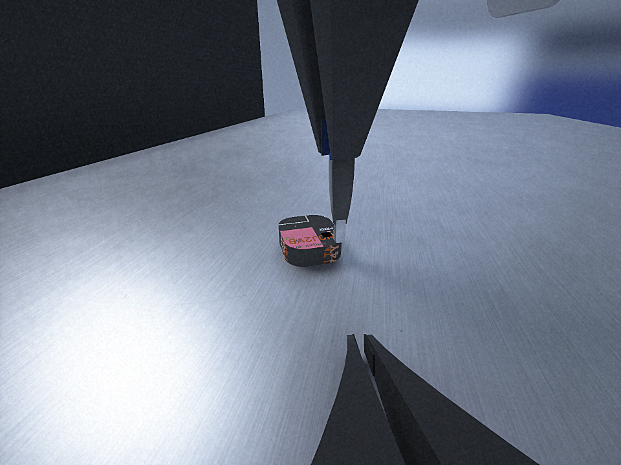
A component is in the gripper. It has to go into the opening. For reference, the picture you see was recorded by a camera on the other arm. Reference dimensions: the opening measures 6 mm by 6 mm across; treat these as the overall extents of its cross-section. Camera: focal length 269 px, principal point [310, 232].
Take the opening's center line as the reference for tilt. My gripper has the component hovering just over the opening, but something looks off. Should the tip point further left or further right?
Further left.
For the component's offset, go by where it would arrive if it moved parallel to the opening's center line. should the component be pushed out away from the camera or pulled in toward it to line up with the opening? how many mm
pushed out away from the camera, 7.0 mm
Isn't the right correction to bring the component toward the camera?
No
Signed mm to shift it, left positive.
7.6 mm
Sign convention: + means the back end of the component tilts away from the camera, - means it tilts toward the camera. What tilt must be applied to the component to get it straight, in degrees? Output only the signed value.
-5
